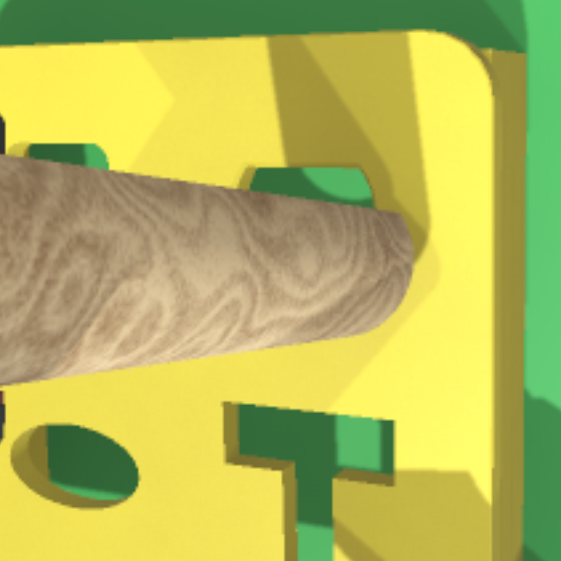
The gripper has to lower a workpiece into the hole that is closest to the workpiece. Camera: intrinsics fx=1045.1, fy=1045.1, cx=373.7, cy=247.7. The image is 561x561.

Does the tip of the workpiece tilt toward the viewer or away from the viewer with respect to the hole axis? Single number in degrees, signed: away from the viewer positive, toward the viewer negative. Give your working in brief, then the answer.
If it were straight, the workpiece would be seen about 26° from end-on
It's seen about 24° from end-on
Its tail end leans 26 - 24 = 2° toward the viewer, so its tip points away from the viewer
Final answer: 2
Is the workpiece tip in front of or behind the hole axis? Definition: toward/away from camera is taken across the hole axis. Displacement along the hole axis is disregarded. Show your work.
Tip at (340, 258), hole at (300, 215)
Gap along the axis ≈ 11.0 mm
Pushed straight in, it lands at (365, 250)
Its miss has a component of 51.8 px toward the viewer
Scale that way ≈ 4.89 px/mm
Offset = 51.8 / 4.89 = 10.6 mm
Final answer: in front
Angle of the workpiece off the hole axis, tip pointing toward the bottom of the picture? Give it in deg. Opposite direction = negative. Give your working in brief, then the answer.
Tip at (340, 258)
50 mm back along its center line: (181, 254)
If it were straight, that would be at (181, 316)
The difference has a component of 59.4 px toward the top of the picture
At about 7.76 px/mm, that's 59.4 / 7.76 = 7.7 mm
Its tail end leans asin(7.7 / 50) = 9° that way, so its tip points toward the bottom of the picture
Final answer: 9
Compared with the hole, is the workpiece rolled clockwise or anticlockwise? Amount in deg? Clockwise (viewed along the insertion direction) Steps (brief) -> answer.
Across its tip, its midline runs from (340, 197) to (340, 320)
Matched to the hole, that would run from (343, 197) to (337, 320)
So it's rolled about 3° anticlockwise
Final answer: 3° anticlockwise
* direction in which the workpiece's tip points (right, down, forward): [0.38, 0.02, 0.92]
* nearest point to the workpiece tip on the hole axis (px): (273, 222)
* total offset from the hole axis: 14.2 mm
